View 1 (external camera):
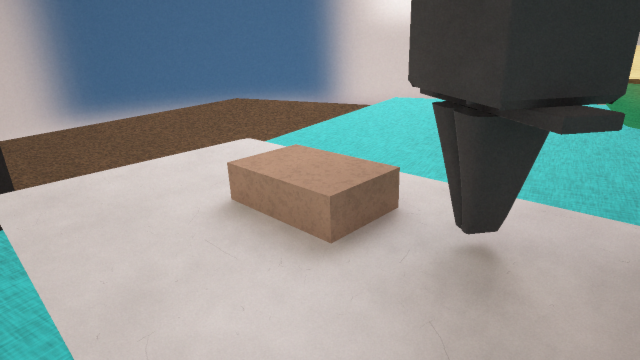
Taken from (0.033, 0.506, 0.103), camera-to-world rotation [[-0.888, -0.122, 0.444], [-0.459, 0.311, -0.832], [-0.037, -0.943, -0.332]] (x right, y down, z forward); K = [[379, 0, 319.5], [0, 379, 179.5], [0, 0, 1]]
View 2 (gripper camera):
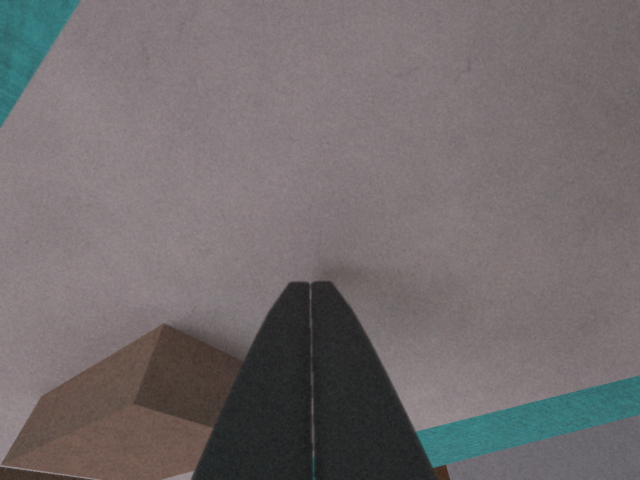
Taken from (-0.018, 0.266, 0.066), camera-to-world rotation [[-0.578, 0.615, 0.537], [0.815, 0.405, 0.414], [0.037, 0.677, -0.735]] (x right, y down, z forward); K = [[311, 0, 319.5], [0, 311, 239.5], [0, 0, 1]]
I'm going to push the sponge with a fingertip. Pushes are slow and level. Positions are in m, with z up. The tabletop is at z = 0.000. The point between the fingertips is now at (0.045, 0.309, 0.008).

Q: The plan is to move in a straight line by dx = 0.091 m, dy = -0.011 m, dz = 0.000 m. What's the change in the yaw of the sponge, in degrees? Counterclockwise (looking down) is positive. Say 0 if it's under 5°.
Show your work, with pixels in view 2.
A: The push goes from (310, 297) to (175, 394).
In view 2, it goes mostly left.
The center of mass is at (150, 419). Projected to the push's height, it's at (154, 406).
The push's line passes through the center of mass.
Pushing left, through the center of mass, slides it with almost no turn.
Answer: 0

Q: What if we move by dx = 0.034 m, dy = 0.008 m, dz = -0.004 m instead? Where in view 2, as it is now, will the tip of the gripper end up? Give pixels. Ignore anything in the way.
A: (277, 341)
